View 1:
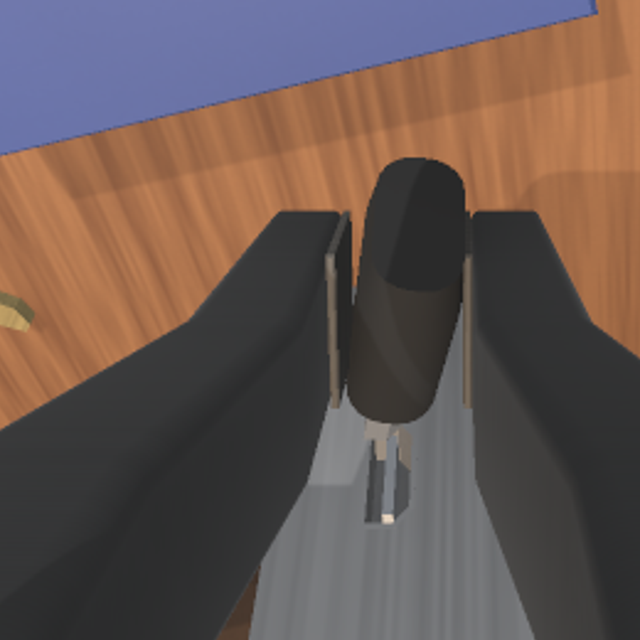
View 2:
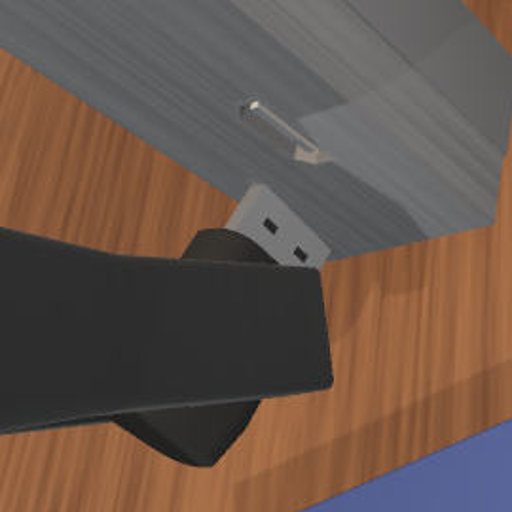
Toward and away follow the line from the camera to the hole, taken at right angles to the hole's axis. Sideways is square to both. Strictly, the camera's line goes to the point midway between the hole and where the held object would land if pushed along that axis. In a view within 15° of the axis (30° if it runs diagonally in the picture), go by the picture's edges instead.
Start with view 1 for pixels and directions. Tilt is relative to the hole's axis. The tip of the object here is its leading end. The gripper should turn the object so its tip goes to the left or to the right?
So the tip goes to the right.
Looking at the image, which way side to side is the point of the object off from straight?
Left
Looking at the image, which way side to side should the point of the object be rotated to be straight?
Right
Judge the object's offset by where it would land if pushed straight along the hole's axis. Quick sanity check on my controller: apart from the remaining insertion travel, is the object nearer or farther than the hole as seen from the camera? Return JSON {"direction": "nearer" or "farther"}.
{"direction": "farther"}
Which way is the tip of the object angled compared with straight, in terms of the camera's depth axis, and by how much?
Away from the camera, 12°
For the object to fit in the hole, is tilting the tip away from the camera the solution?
No
